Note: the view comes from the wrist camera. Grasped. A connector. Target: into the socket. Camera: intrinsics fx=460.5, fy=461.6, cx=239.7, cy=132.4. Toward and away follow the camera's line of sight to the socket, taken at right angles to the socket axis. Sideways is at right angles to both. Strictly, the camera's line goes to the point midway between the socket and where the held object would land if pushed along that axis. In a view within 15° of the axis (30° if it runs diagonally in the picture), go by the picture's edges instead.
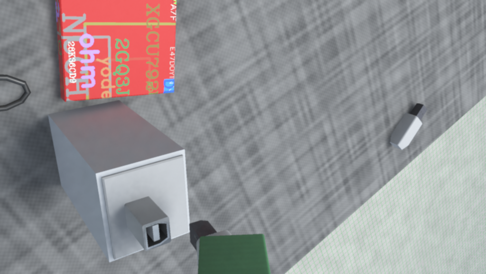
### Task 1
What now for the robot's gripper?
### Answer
Tilt the connector's back end 5.3° right, pivoting on its tip. Move the connector 11.6 mm left and 9.8 mm toward the camera. Then guide it straight in.

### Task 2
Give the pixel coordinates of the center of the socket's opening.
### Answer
(157, 233)

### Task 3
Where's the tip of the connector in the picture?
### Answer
(198, 229)

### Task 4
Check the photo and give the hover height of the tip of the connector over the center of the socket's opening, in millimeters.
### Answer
2.7 mm

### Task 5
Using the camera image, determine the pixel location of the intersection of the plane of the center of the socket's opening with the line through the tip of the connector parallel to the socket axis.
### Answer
(195, 226)

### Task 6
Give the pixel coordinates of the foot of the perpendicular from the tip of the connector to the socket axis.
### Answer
(160, 237)
